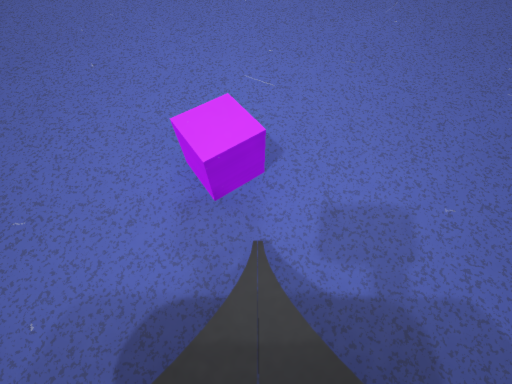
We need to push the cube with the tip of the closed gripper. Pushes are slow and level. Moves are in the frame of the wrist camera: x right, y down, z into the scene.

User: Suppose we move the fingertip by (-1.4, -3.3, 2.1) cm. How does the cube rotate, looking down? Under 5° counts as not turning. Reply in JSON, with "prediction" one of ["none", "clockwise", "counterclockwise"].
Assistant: {"prediction": "none"}
